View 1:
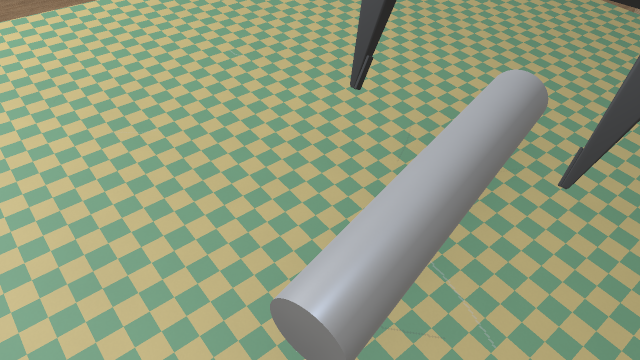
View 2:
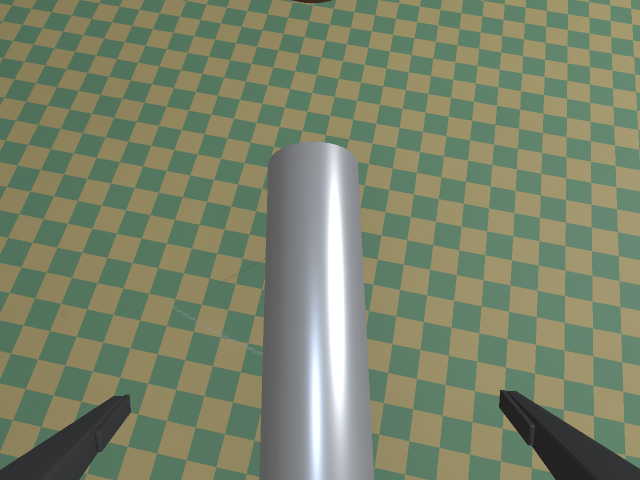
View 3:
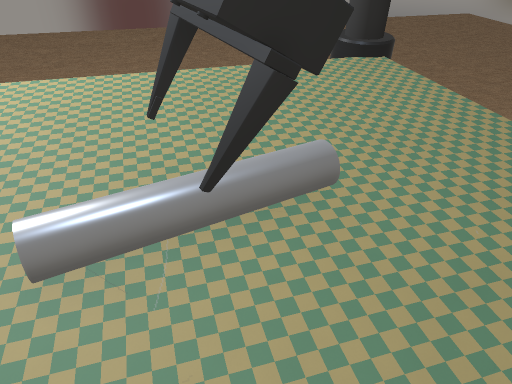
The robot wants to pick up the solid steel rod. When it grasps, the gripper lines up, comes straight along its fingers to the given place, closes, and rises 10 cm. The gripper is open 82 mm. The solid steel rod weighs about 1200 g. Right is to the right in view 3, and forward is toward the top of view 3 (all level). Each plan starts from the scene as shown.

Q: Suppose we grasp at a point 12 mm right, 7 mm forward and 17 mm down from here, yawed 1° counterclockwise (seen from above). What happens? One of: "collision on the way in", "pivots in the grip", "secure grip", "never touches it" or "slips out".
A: never touches it

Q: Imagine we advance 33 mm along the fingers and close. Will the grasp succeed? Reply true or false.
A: false

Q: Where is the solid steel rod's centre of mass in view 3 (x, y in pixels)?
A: (199, 199)

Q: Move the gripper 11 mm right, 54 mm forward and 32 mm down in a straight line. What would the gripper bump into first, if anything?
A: The solid steel rod
